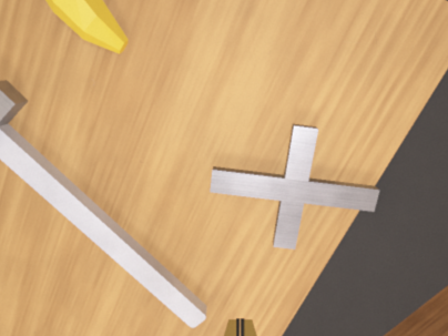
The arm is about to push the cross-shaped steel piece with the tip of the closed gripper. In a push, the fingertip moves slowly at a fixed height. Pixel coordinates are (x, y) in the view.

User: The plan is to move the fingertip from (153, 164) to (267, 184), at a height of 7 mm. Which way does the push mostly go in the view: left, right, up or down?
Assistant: right

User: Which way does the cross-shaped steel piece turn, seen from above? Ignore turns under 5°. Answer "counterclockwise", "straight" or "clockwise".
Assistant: straight
